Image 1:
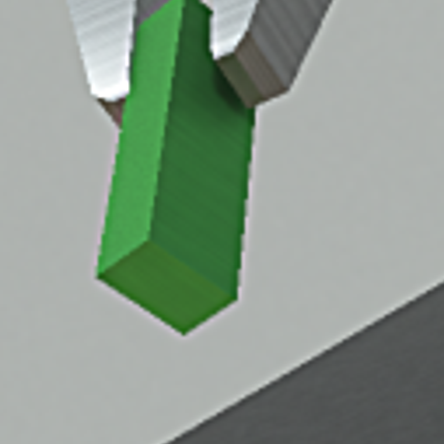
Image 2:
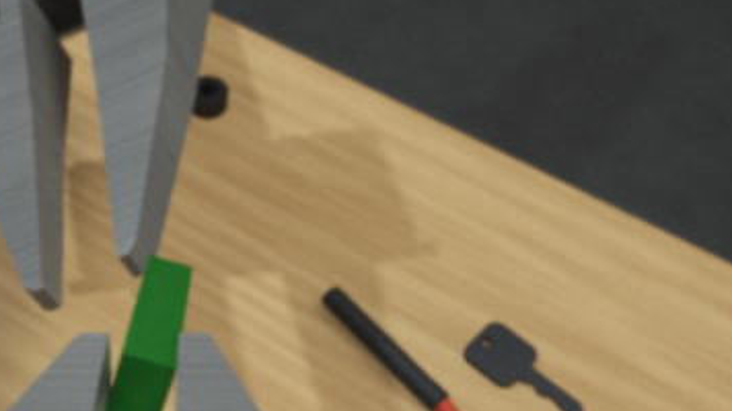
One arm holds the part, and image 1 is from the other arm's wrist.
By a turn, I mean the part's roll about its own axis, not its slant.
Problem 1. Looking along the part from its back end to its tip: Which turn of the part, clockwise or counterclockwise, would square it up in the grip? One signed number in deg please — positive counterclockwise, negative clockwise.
17

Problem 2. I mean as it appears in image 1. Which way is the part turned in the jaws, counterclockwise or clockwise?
Counterclockwise
